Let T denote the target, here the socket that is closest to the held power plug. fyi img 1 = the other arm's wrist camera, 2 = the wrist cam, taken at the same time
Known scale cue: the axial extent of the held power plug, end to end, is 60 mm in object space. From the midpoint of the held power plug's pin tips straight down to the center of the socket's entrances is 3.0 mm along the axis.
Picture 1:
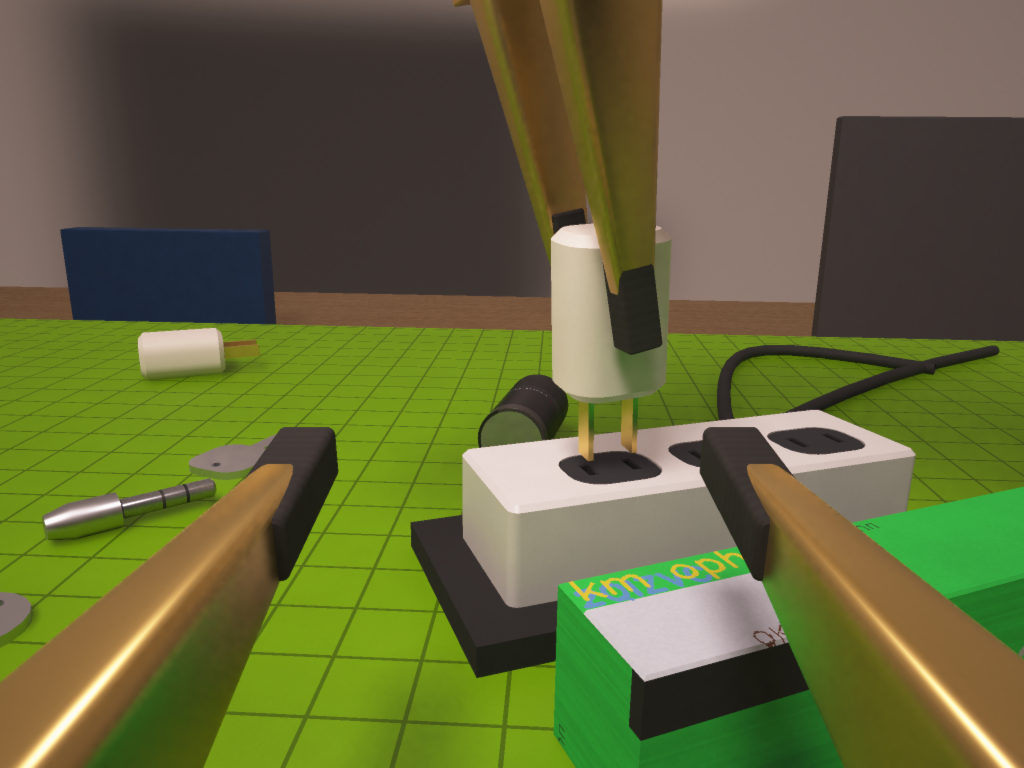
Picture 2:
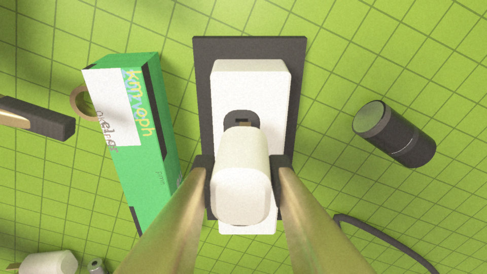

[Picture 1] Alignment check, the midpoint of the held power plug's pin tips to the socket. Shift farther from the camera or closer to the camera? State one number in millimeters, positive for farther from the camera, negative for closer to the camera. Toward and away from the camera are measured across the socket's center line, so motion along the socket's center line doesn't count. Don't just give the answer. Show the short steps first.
Picture 1: tip at [607, 453], socket at [610, 466]
Picture 2: tip at [245, 133], socket at [241, 130]
Let g be the gap along the axis, d the offset away from picture 1's camera, and s the offset to the right in picture 1
s ≈ -0.8 mm
In picture 1 it looks 3.5 mm out along the axis: 0.93 g + 0.37 d = 3.5
In picture 2 it looks 2.0 mm across the axis (right is positive): 0.88 d - 0.48 s = 2.0
Solving: g = 3.0 mm, d = 1.8 mm
=> -1.8

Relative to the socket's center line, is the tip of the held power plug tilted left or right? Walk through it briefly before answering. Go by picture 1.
Tip at [607, 453]
30 mm back along its center line: [609, 346]
If it were straight, that would be at [612, 344]
The difference has a component of 3.4 px left
At about 3.93 px/mm, that's 3.4 / 3.93 = 0.9 mm
Its rear end leans asin(0.9 / 30) = 2° that way, so its tip points right
=> Right

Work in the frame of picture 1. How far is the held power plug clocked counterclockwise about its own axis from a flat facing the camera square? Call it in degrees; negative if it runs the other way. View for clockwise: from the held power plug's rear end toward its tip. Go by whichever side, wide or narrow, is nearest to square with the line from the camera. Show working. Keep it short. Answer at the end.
Across its tip, its midline runs from [583, 457] to [631, 449]
Square to the camera, that would run from [580, 452] to [634, 454]
So it's rolled about 27° counterclockwise
=> +27

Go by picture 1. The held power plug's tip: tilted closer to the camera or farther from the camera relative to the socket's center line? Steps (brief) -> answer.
If it were straight, the held power plug would be seen about 69° from end-on
It's seen about 65° from end-on
Its rear end leans 69 - 65 = 4° closer to the camera, so its tip points farther from the camera
=> Farther
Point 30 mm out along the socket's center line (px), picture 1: [615, 357]
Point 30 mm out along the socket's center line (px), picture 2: [242, 160]
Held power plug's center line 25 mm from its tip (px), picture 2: [243, 155]
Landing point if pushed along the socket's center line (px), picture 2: [245, 130]
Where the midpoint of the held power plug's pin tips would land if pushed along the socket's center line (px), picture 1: [606, 464]

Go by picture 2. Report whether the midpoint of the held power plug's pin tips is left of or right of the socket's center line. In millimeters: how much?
2.0 mm right

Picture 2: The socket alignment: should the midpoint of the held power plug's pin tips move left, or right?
Left
